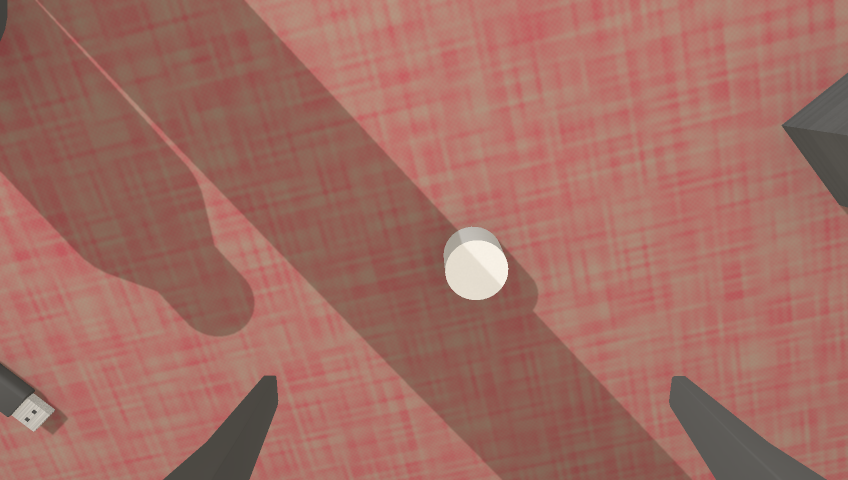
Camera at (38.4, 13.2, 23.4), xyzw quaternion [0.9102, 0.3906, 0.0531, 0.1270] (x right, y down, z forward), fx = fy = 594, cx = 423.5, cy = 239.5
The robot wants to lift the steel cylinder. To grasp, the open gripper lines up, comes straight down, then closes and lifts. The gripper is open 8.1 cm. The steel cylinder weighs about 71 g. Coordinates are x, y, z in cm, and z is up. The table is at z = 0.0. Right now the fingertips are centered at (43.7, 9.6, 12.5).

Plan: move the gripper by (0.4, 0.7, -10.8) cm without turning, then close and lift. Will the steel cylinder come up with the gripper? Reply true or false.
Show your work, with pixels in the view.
Open fingertips: (366, 239) and (578, 239)
Their height above the table: 1.7 cm
Way in: clear.
The fingers overlap it by 0.4 cm from their tips.
They meet a corner or a slope.
That's too steep for friction to hold.
Answer: false

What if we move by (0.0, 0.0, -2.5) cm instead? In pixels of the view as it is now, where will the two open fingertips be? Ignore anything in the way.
(301, 337) and (630, 337)

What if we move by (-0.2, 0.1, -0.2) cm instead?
(272, 375) and (663, 375)

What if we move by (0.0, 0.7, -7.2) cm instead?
(346, 259) and (599, 259)

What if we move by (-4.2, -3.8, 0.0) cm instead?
(1, 369) and (397, 370)
